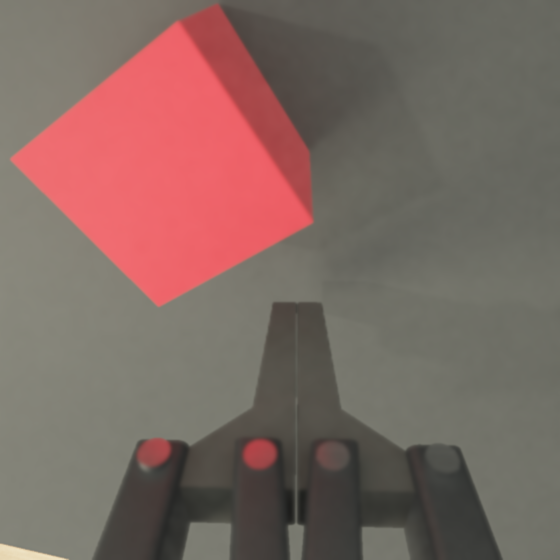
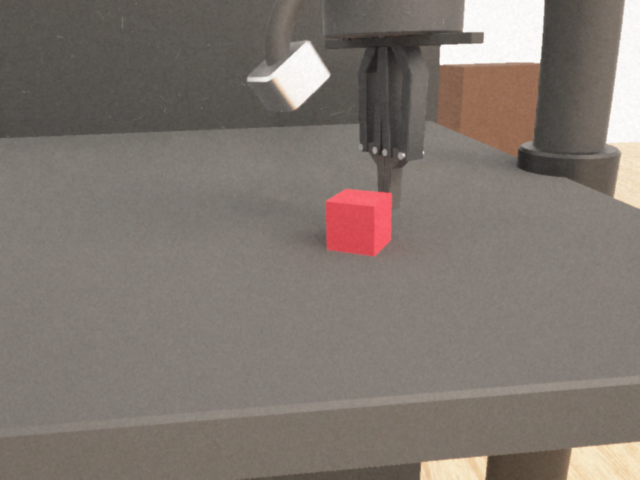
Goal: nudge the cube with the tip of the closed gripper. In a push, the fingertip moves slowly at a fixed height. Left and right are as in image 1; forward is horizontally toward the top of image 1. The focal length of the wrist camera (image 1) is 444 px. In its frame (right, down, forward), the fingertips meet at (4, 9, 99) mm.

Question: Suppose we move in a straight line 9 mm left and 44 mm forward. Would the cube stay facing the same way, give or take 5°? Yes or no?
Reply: No

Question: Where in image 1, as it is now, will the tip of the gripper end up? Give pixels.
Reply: (251, 115)

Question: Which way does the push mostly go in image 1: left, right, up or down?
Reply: up

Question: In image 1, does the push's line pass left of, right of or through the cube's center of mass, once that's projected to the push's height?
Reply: Right of it

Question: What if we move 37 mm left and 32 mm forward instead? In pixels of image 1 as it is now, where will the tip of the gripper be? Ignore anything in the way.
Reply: (101, 181)
